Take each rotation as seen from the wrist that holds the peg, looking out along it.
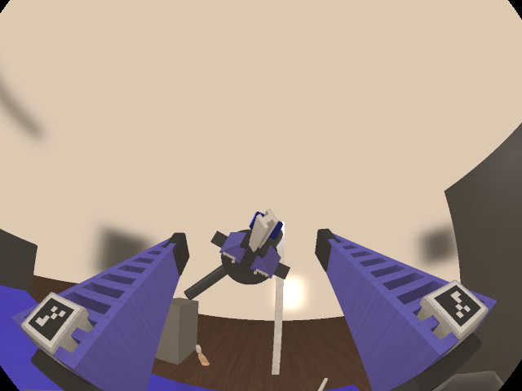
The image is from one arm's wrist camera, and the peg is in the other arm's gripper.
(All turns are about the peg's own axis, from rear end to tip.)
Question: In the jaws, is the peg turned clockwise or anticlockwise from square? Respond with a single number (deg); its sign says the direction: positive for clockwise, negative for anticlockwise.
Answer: -32
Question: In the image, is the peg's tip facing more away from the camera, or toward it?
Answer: toward
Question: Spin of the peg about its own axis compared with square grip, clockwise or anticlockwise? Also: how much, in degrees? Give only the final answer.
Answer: anticlockwise, 32°
